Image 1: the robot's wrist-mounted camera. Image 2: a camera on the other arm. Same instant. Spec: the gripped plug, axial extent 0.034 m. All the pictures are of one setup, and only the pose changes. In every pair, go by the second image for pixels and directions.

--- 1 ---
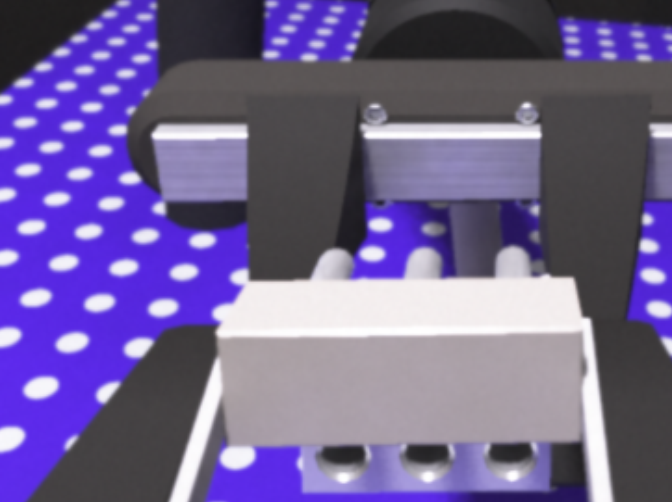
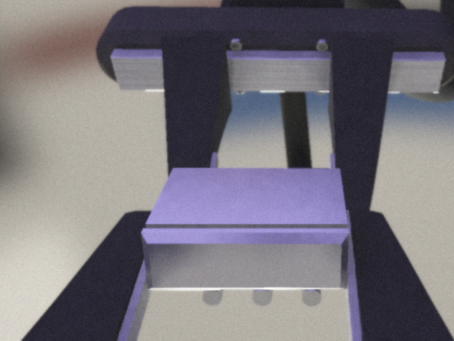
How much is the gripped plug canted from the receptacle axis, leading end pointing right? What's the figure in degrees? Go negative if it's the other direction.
0

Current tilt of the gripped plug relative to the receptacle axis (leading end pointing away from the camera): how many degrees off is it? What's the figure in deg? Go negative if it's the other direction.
0

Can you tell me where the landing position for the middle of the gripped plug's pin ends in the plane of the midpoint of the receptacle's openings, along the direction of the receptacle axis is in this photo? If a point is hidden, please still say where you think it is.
[261, 298]

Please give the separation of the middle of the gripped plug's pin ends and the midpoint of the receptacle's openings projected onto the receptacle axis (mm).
0.2

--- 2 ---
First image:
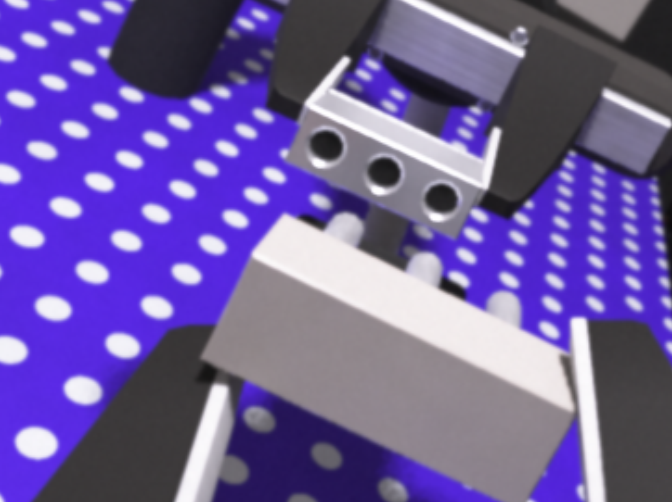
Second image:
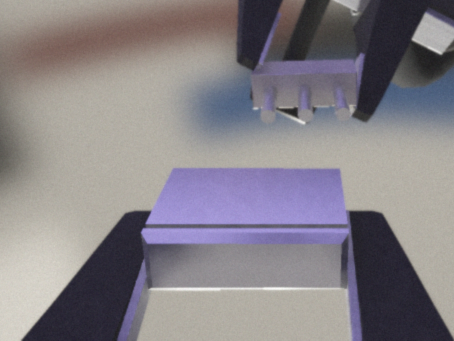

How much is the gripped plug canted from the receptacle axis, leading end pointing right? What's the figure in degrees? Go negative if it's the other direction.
1

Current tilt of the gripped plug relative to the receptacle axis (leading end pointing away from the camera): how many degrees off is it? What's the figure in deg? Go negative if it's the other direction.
3

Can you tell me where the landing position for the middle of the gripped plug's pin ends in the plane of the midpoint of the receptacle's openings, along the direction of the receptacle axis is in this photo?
[306, 203]

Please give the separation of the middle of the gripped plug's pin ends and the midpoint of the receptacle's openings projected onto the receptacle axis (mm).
52.8
